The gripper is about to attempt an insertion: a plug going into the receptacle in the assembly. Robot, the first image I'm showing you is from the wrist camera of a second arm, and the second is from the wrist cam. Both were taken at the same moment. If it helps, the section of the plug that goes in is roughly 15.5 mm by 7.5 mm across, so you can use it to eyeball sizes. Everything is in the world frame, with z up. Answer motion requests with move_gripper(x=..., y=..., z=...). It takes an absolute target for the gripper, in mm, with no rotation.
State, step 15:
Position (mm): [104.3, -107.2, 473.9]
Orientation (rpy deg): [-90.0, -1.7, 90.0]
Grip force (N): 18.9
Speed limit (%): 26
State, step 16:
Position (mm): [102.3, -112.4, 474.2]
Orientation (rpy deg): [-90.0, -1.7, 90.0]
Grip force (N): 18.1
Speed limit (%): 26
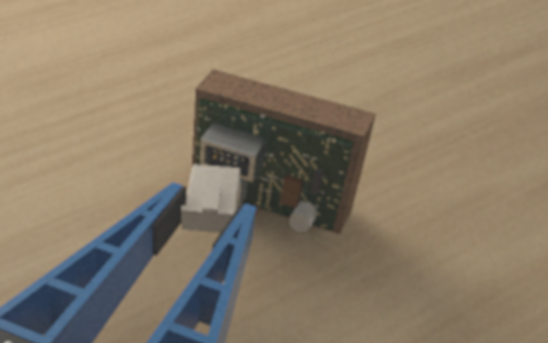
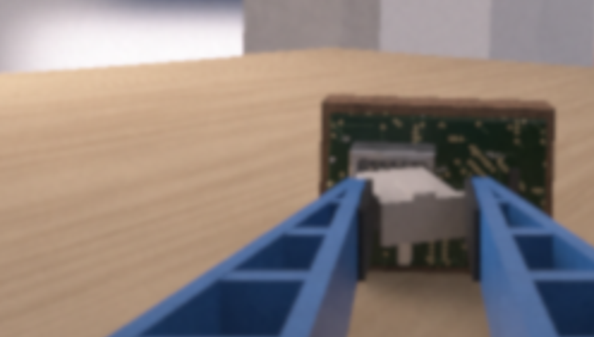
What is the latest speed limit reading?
26%
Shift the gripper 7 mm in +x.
move_gripper(x=109.3, y=-112.4, z=474.2)
